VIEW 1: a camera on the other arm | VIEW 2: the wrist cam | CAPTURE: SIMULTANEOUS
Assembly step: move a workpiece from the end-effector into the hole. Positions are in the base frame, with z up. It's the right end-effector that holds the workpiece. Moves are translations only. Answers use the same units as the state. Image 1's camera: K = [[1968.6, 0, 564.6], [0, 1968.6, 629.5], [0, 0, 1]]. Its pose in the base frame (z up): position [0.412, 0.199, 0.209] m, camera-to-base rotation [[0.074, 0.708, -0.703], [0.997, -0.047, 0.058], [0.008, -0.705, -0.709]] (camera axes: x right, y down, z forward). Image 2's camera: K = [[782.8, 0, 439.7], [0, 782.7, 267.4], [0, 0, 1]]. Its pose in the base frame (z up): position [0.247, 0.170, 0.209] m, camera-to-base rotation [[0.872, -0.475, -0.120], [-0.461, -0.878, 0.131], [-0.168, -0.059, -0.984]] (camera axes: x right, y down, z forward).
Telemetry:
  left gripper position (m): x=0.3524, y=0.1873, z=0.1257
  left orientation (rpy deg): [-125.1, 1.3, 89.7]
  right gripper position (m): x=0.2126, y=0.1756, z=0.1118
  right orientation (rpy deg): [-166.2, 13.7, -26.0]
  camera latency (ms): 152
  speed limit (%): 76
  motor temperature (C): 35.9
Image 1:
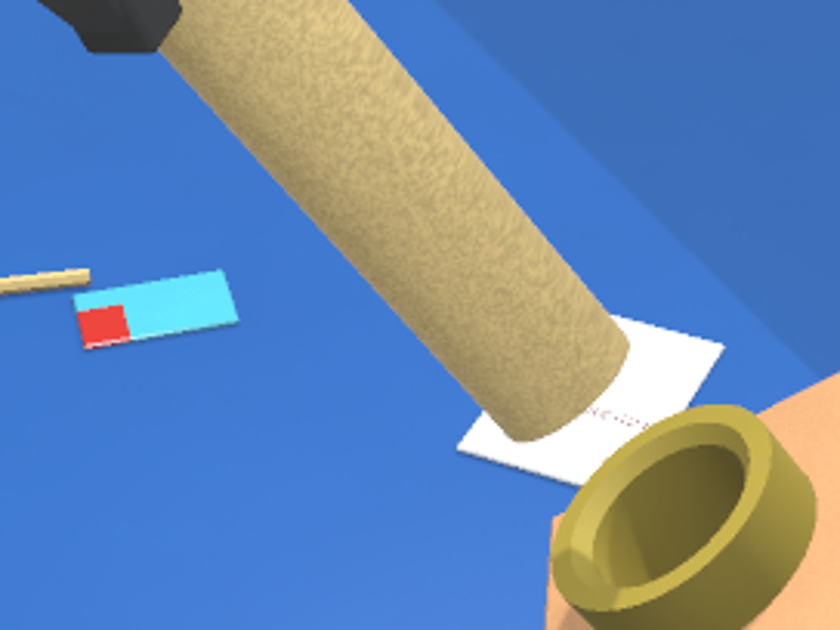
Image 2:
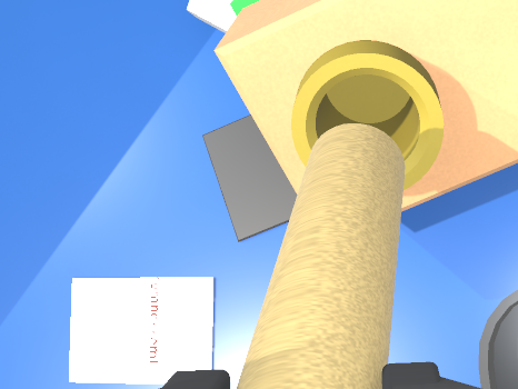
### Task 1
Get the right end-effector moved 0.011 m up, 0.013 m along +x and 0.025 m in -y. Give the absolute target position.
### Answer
x=0.2256, y=0.1506, z=0.1228

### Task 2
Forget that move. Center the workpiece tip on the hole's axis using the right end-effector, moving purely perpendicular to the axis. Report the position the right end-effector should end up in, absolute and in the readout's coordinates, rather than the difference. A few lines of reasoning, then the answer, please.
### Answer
Now at x=0.2126, y=0.1756, z=0.1118
Move by x=0.0021, y=-0.0005, z=-0.0002
x: 0.2126 + 0.0021 = 0.2147
y: 0.1756 - 0.0005 = 0.1751
z: 0.1118 - 0.0002 = 0.1116
Final answer: x=0.2147, y=0.1751, z=0.1116
